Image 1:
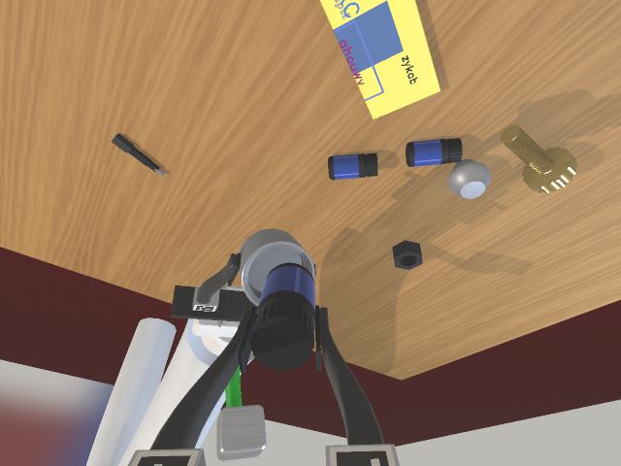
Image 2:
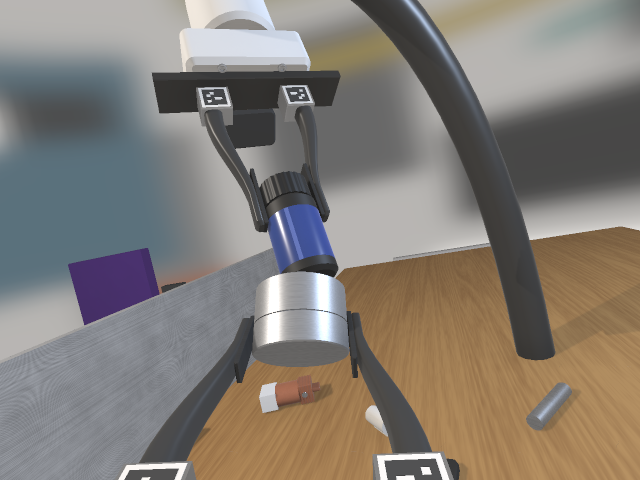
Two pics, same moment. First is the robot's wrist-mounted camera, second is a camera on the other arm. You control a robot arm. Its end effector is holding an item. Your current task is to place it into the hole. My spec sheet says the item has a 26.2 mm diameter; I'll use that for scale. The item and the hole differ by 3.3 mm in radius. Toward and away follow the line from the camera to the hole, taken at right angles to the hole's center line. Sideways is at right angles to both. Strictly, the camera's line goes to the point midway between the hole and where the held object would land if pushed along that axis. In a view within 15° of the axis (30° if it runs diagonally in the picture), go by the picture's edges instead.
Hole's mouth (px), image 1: x=279, y=276
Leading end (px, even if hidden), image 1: x=290, y=284
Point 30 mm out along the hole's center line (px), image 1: x=292, y=300
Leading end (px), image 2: x=312, y=280
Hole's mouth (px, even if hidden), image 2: x=300, y=291
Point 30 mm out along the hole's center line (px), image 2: x=300, y=235
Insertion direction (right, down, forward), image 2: [0.03, 0.85, -0.53]
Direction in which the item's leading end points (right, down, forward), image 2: [0.30, 0.86, -0.42]
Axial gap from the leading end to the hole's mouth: 4.1 mm
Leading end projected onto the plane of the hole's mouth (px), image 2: x=312, y=289
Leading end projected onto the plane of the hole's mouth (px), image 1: x=288, y=281

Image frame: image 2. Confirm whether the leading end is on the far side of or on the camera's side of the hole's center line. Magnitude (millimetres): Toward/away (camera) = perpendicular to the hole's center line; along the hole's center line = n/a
Camera's side, 2.4 mm

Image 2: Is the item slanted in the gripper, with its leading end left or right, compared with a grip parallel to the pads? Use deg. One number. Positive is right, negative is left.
0

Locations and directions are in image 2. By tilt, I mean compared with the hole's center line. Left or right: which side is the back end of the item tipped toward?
Left

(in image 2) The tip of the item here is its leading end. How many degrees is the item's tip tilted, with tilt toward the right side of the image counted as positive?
16°

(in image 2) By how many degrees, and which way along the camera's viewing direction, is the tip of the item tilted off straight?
6° away from the camera

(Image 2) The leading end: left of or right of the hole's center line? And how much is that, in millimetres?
Right, 5.3 mm

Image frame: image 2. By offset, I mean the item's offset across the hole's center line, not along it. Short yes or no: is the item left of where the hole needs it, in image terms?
No

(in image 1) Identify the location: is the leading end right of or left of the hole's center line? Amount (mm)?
Right, 3.1 mm
